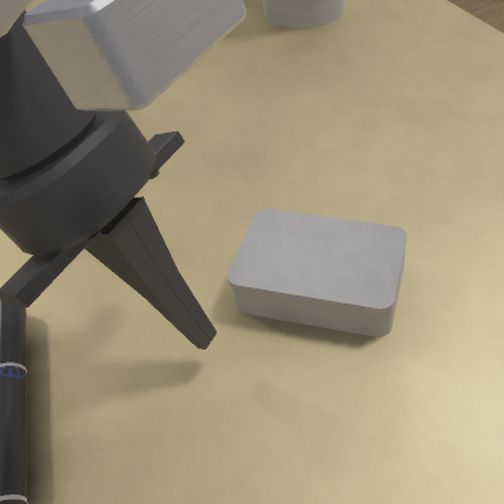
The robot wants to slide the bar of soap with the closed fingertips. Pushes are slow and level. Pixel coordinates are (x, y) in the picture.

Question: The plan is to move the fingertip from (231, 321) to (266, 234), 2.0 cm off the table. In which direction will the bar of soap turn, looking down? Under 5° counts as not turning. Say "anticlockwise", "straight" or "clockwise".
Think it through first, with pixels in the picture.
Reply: In the picture, it goes mostly up.
The center of mass is at (320, 269). Projected to the push's height, it's at (319, 259).
The push's line passes left of the center of mass.
Pushing up, left of the center of mass, turns it clockwise.
Answer: clockwise
